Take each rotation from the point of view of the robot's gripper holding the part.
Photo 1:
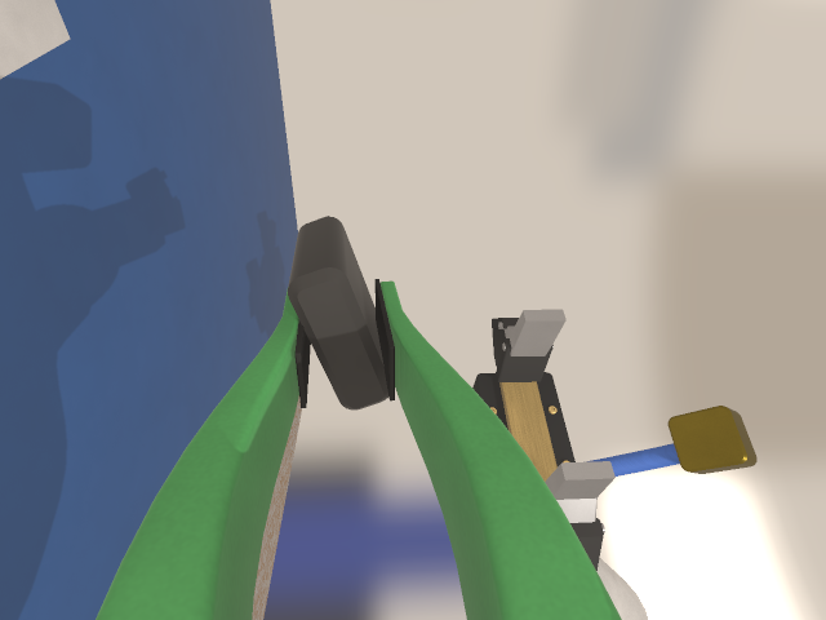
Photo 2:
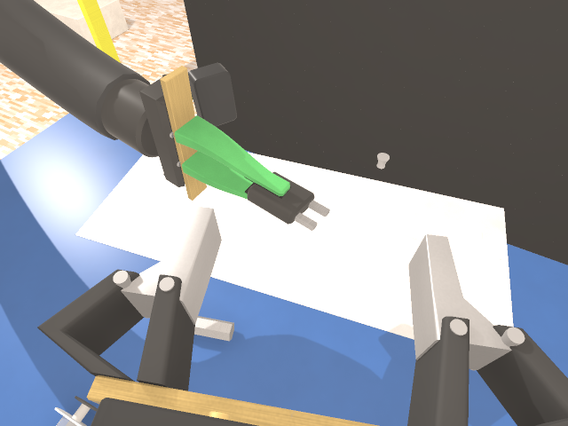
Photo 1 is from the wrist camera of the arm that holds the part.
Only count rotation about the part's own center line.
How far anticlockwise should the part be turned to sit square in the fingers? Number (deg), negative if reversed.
-17.8
